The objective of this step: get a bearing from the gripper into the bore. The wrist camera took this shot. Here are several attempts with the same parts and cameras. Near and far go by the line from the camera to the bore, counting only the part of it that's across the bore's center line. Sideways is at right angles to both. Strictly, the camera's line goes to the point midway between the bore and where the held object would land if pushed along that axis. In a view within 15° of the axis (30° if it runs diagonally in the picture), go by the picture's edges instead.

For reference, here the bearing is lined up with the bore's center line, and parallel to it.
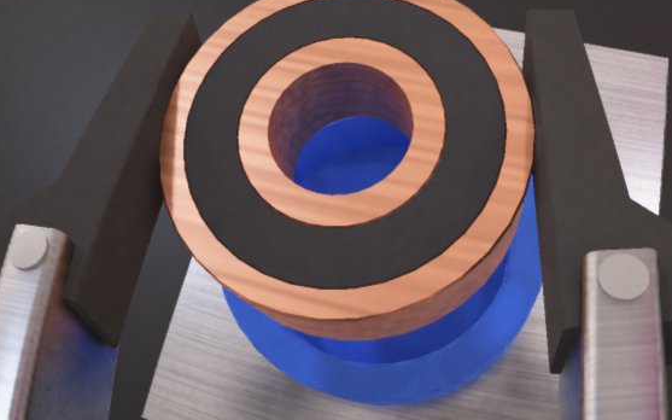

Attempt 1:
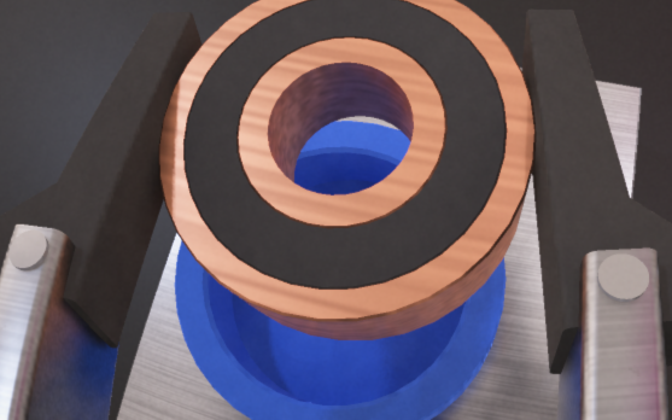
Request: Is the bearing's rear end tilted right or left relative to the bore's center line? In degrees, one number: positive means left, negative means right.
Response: 0

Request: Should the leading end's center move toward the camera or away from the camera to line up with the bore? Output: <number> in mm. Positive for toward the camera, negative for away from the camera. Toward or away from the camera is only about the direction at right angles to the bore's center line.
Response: 2.4

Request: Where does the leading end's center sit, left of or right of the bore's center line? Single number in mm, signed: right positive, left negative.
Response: 10.4
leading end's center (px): (356, 173)
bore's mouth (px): (332, 272)
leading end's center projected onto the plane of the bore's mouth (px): (378, 232)

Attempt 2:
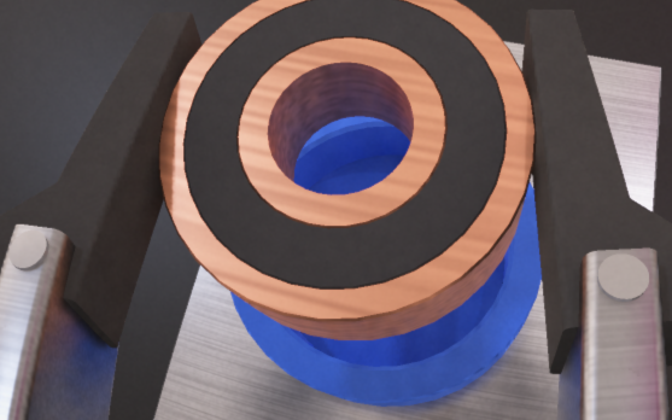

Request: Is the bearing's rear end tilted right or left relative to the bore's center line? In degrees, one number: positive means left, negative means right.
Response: 0

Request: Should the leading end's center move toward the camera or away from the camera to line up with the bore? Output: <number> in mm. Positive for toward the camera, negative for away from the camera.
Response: 0.0

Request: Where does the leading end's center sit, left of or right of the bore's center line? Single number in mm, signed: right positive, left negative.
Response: 0.0
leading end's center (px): (356, 173)
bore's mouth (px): (380, 238)
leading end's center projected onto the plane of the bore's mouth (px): (380, 238)

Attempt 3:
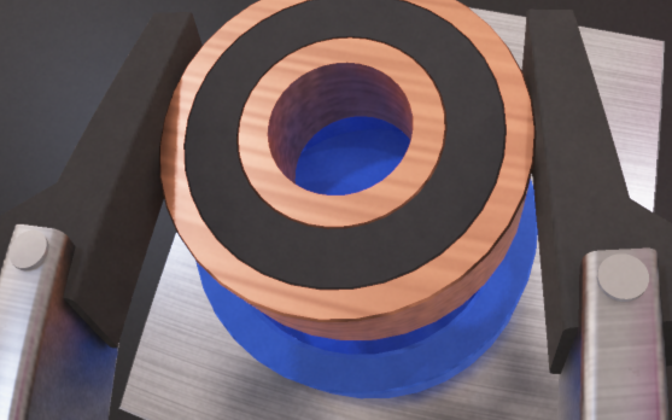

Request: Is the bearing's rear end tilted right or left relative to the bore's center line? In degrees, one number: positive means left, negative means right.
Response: 0

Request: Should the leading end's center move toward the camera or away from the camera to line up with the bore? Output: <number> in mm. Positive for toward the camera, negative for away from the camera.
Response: -1.6

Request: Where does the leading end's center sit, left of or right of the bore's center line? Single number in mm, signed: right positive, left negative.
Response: 2.0
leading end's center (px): (357, 173)
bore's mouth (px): (359, 215)
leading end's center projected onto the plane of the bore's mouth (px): (374, 220)

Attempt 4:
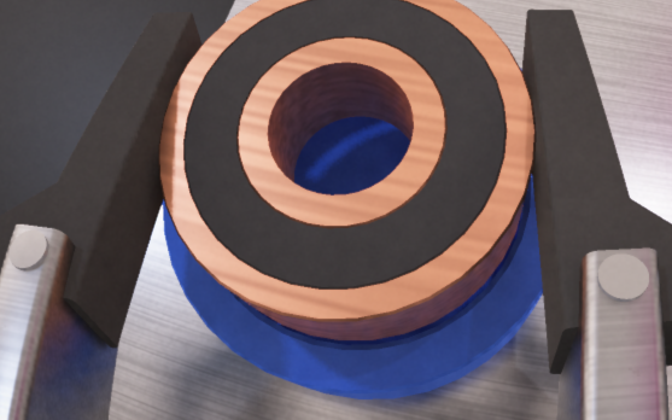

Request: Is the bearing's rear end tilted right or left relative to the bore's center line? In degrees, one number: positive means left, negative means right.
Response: 0

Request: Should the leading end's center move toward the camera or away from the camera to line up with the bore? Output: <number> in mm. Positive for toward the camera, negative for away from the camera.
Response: 0.1

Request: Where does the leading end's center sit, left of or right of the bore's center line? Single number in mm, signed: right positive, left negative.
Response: -0.1
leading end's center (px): (356, 173)
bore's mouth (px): (358, 178)
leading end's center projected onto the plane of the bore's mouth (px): (358, 178)

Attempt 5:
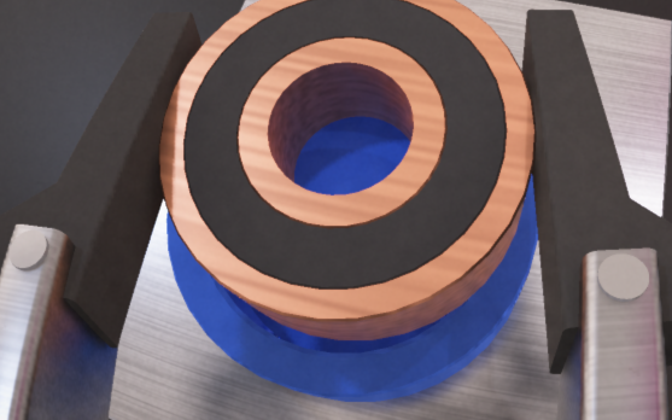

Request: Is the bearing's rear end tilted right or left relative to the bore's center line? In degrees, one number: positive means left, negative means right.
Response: 0

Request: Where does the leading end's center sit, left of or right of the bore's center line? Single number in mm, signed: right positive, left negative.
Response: 3.1
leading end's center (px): (356, 173)
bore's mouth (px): (345, 201)
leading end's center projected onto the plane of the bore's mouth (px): (366, 200)

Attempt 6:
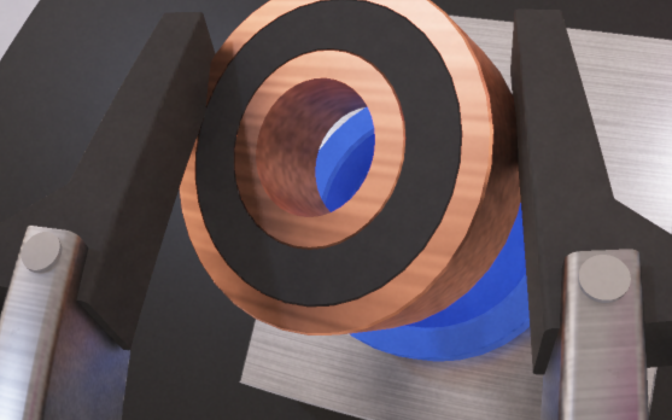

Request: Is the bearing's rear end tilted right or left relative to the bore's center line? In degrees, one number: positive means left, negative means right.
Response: 13

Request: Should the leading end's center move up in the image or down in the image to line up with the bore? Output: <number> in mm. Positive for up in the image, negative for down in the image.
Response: 4.0

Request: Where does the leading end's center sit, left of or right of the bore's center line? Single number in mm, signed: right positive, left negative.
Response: -1.1
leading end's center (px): (367, 166)
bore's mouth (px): (428, 216)
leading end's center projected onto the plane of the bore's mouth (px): (423, 234)

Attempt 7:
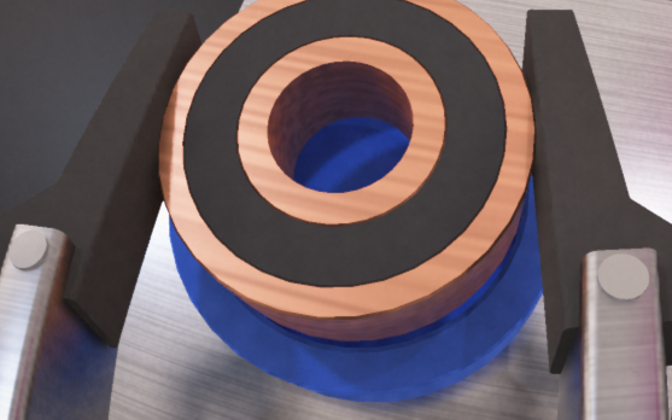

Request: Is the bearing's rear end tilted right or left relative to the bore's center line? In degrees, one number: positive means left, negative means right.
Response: 0

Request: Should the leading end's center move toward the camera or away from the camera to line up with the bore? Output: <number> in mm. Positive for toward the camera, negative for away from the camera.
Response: 0.0
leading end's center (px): (356, 173)
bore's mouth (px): (360, 185)
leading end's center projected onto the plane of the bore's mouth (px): (360, 185)
